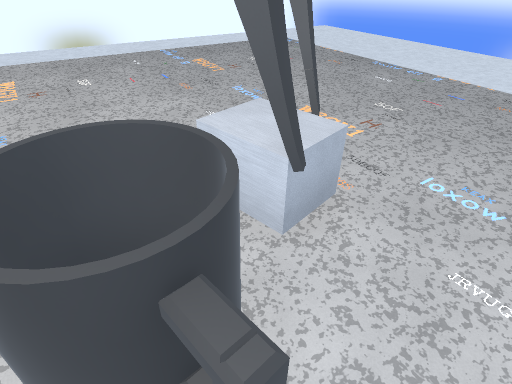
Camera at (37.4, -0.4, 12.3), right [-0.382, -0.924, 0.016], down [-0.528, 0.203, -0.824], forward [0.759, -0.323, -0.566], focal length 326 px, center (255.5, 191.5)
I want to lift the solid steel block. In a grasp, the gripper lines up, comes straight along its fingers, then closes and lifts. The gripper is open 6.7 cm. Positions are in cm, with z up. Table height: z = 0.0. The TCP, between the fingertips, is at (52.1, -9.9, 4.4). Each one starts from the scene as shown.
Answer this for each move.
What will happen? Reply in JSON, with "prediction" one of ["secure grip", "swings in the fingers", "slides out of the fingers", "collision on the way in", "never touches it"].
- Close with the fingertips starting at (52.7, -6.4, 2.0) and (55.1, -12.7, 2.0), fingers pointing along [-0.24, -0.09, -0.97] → {"prediction": "collision on the way in"}
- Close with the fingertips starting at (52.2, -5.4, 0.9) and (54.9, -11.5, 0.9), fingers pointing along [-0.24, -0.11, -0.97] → {"prediction": "secure grip"}
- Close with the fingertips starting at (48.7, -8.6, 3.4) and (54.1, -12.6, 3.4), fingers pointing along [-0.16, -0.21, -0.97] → {"prediction": "slides out of the fingers"}
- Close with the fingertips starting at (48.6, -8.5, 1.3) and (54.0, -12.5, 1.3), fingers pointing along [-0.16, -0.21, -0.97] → {"prediction": "slides out of the fingers"}
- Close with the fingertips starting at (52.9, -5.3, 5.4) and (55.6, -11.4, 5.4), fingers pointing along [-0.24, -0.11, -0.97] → {"prediction": "never touches it"}
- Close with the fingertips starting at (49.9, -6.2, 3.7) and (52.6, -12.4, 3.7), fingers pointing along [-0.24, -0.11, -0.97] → {"prediction": "swings in the fingers"}
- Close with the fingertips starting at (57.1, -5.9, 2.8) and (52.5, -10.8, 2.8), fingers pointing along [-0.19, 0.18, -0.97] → {"prediction": "collision on the way in"}
